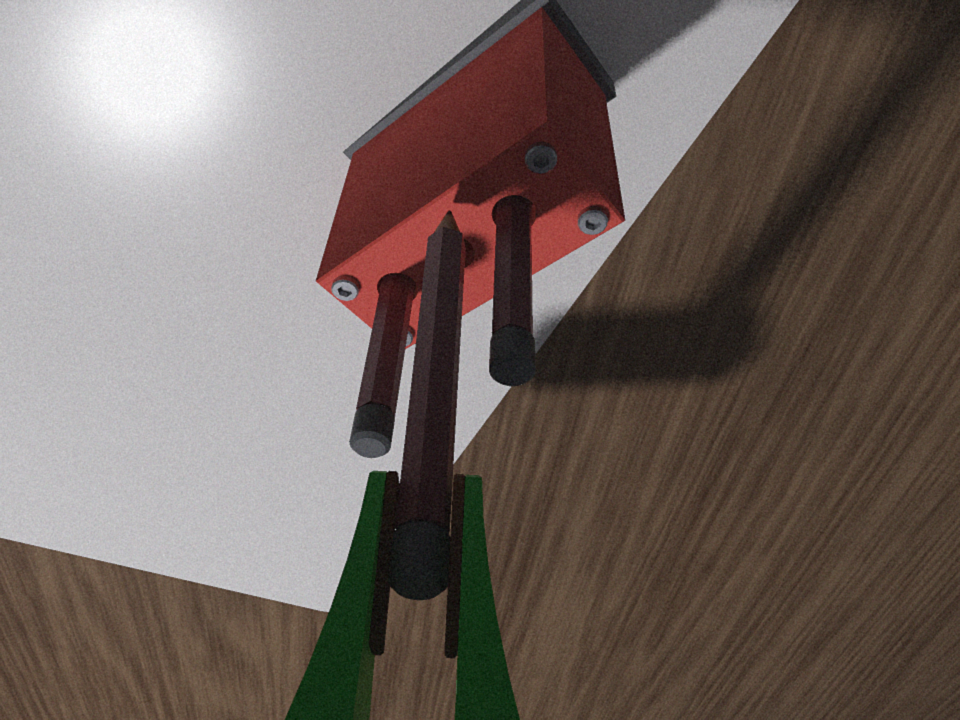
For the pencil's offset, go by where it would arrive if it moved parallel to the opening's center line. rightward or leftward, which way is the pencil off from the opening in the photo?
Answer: leftward

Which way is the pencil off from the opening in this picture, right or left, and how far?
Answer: Left, 1.9 mm

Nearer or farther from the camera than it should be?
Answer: nearer

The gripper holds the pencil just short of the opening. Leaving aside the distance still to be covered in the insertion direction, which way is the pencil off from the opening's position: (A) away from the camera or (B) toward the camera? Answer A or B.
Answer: B

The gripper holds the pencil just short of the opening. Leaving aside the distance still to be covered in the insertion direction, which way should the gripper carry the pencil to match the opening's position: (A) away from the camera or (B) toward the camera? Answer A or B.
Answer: A
